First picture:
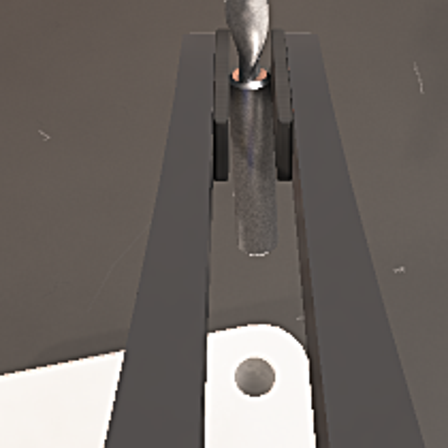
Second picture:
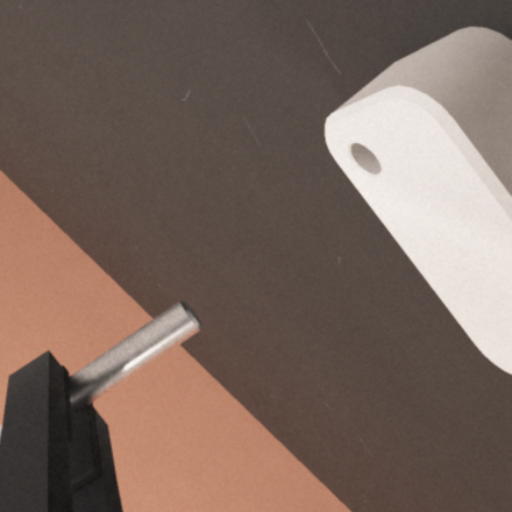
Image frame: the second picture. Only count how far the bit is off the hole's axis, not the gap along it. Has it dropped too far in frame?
Yes
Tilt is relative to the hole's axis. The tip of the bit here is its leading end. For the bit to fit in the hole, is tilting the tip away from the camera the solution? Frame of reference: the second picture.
Yes
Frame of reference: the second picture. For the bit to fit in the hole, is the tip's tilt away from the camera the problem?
No
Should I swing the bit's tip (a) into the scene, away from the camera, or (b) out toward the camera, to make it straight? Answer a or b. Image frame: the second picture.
a
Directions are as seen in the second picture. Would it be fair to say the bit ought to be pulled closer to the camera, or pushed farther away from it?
pushed
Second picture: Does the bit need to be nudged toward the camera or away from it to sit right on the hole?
Away from it
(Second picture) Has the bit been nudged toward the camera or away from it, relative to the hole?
Toward it
